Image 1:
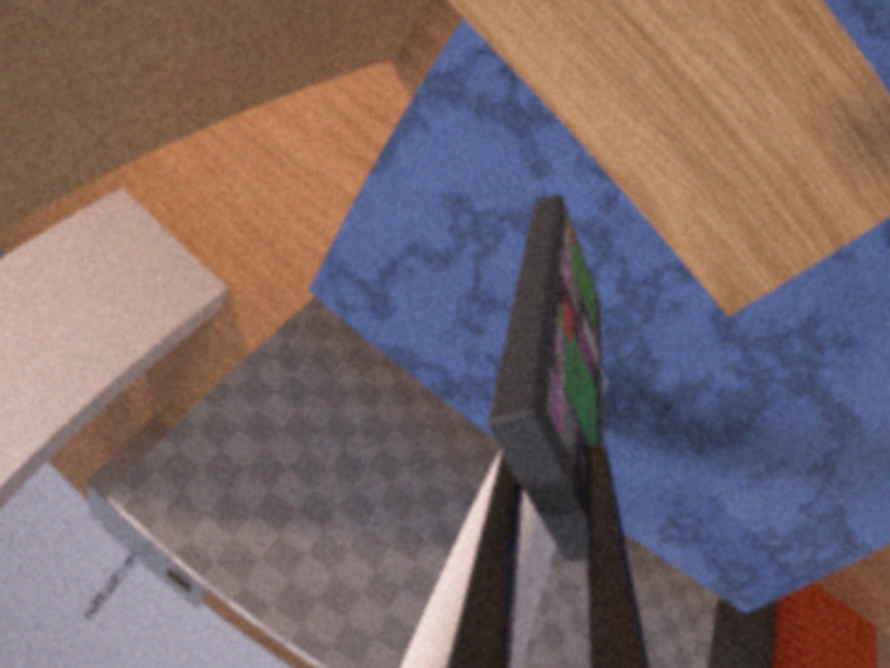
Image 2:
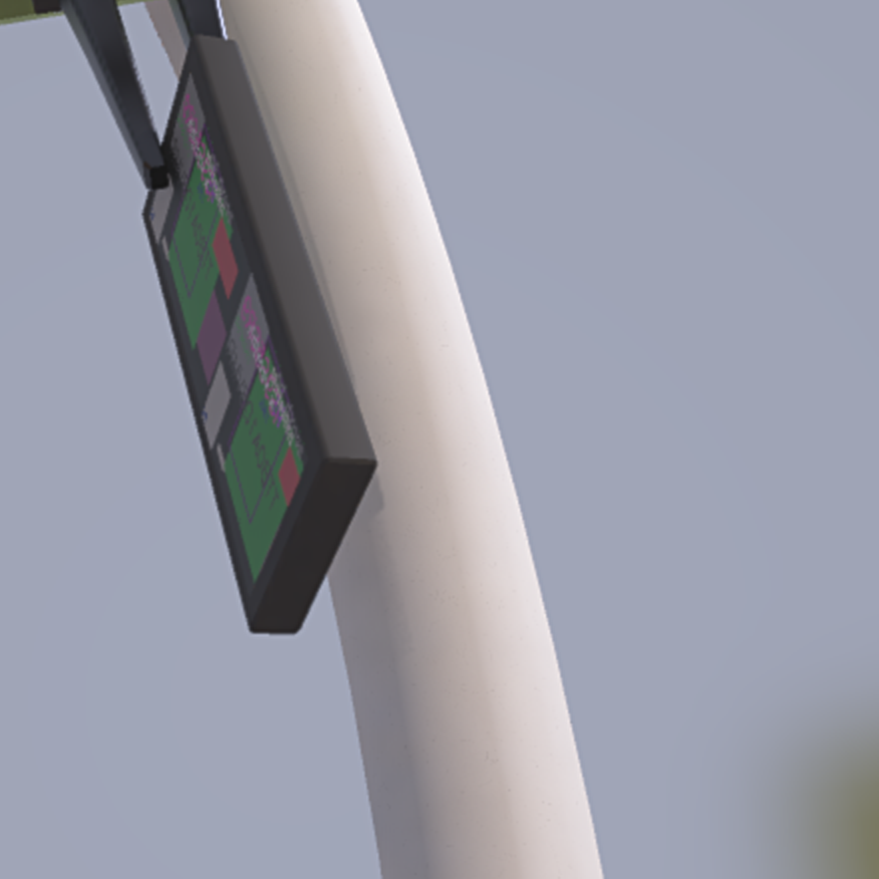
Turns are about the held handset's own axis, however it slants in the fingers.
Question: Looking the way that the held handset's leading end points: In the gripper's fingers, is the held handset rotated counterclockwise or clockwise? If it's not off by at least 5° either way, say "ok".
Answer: counterclockwise
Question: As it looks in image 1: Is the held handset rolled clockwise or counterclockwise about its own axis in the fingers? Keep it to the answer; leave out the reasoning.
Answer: counterclockwise
